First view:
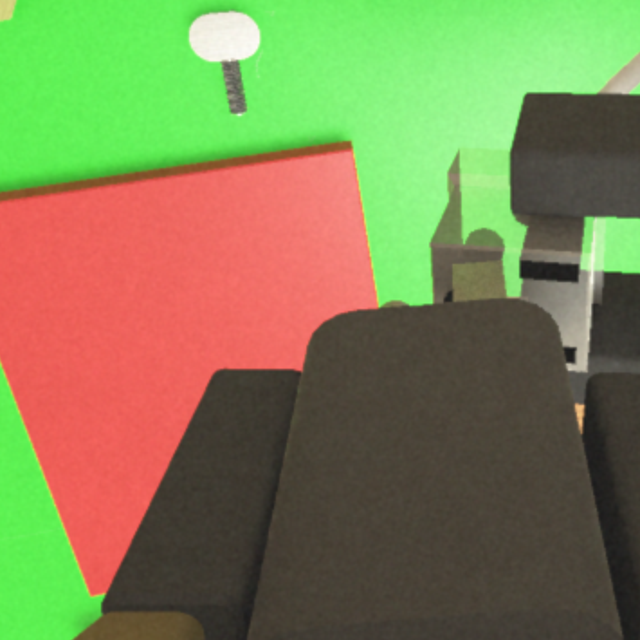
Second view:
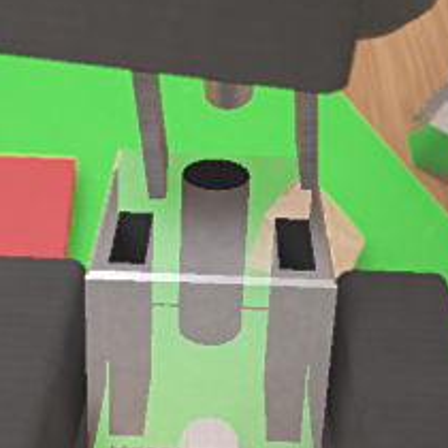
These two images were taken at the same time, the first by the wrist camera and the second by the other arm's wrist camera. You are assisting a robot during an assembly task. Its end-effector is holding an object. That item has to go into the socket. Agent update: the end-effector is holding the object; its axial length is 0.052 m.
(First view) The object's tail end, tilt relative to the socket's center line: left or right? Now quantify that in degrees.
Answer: Right, 14°

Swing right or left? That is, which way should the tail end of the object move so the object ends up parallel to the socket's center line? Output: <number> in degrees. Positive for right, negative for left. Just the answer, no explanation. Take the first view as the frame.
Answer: -14

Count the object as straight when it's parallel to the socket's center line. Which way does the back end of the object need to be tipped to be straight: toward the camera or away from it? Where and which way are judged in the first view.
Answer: The back end needs to be tipped toward the camera.
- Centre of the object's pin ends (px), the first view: (441, 308)
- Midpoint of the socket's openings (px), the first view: (509, 310)
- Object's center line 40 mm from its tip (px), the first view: (445, 613)
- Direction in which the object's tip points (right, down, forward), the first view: [-0.04, -0.51, 0.86]
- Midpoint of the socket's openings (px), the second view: (214, 206)
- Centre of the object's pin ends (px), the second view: (231, 136)
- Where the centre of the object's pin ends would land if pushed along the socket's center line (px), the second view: (230, 161)
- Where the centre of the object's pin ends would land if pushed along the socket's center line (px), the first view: (445, 297)
